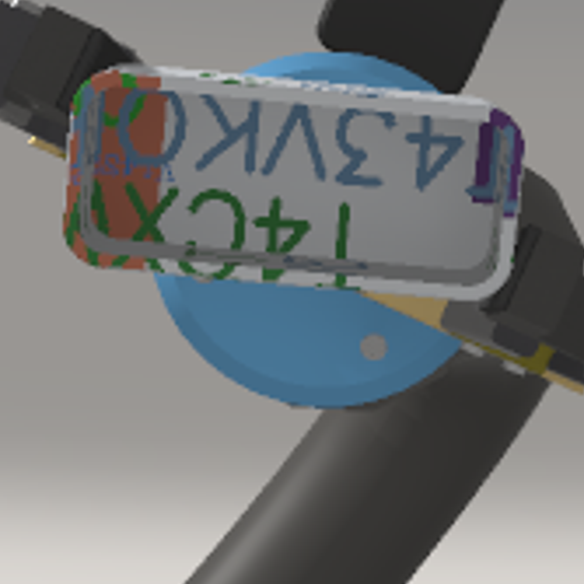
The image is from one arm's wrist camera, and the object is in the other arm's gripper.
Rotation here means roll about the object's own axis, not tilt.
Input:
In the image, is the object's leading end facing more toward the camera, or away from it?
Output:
toward
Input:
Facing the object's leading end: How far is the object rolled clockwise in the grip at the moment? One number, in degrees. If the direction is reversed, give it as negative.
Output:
-19
